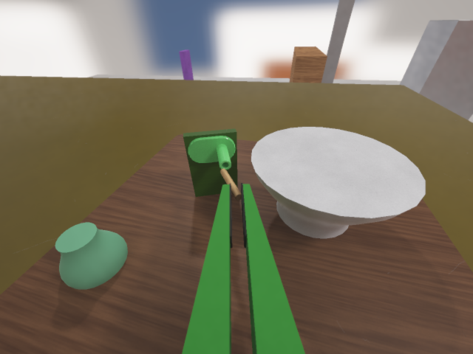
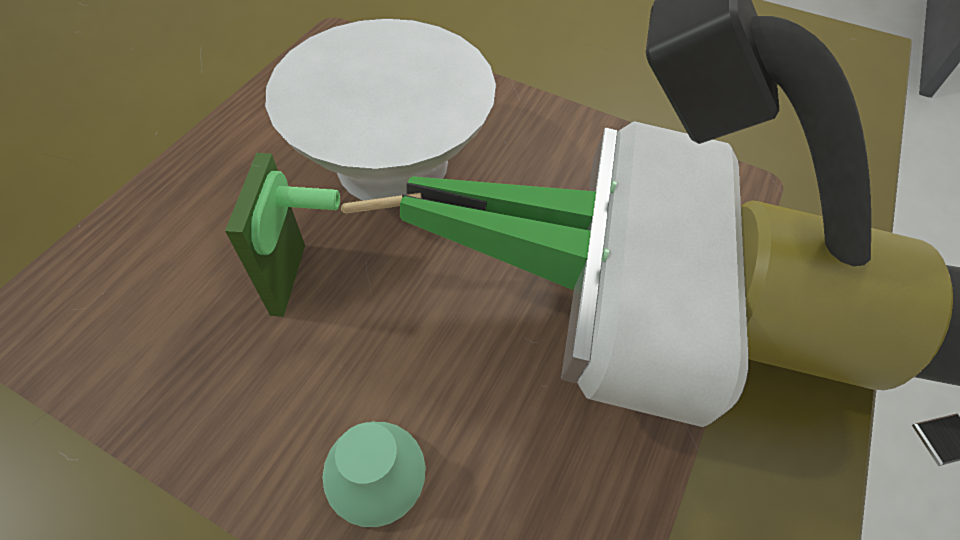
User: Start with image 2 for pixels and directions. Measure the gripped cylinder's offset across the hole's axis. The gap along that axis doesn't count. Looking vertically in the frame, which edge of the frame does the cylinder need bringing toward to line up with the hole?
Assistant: The top edge
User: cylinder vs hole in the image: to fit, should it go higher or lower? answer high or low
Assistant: high
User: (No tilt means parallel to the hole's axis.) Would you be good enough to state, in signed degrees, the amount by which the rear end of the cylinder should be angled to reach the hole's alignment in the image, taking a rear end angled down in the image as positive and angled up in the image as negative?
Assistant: +12°
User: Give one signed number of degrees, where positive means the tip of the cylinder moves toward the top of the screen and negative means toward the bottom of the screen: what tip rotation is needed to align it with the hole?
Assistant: 12
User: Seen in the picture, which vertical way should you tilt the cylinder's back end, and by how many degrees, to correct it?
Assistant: Down, 12°
